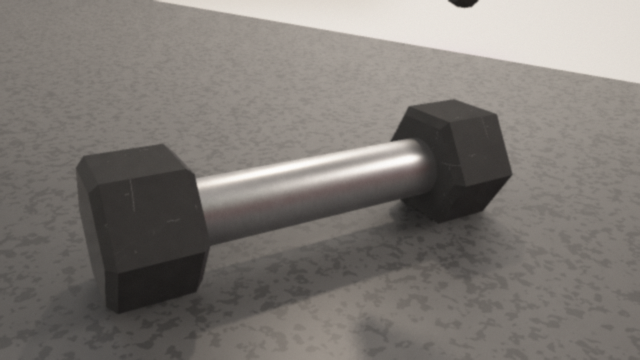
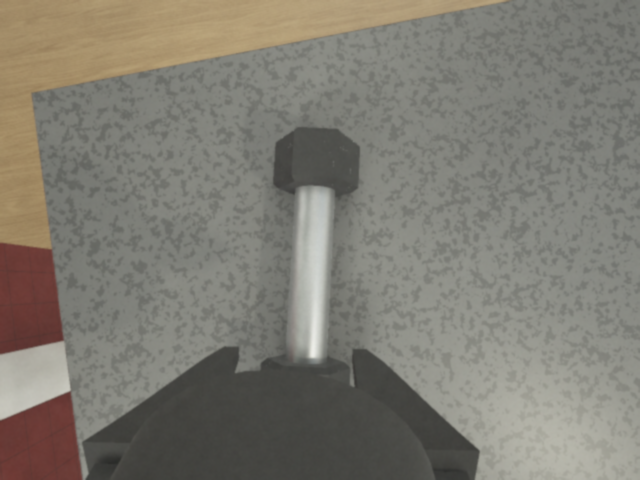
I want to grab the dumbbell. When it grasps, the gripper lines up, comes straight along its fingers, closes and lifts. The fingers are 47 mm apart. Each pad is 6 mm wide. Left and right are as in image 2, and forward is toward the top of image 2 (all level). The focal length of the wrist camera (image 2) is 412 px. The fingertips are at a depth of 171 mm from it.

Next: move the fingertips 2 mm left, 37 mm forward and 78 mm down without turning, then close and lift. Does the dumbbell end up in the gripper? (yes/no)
yes
